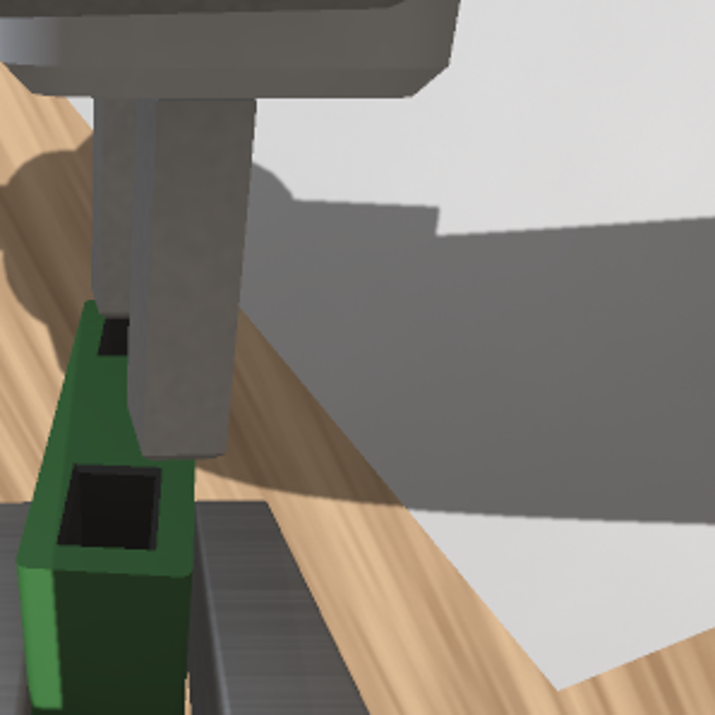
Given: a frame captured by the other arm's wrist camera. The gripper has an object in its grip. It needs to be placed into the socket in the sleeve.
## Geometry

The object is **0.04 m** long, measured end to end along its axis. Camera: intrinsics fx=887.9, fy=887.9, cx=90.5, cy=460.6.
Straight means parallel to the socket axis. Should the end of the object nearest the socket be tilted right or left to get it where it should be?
right

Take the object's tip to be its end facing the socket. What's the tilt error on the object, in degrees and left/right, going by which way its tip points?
2° left

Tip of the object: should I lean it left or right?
Right.

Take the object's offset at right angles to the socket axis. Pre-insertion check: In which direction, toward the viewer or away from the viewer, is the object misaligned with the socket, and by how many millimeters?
Toward the viewer, 3.5 mm

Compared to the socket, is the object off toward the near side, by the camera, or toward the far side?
Toward the near side, 3.5 mm.

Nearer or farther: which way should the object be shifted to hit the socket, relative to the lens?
Farther

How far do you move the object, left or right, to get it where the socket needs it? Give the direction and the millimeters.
1.1 mm left

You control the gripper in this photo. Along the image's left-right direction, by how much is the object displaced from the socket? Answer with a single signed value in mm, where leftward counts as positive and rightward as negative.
-1.1 mm

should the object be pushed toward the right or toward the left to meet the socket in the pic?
toward the left

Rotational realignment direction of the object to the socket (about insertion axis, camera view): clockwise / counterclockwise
clockwise

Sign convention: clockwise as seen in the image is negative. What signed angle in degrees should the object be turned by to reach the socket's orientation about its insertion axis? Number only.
-11

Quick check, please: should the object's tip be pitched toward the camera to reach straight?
No

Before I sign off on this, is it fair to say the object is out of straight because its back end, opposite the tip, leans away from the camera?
Yes
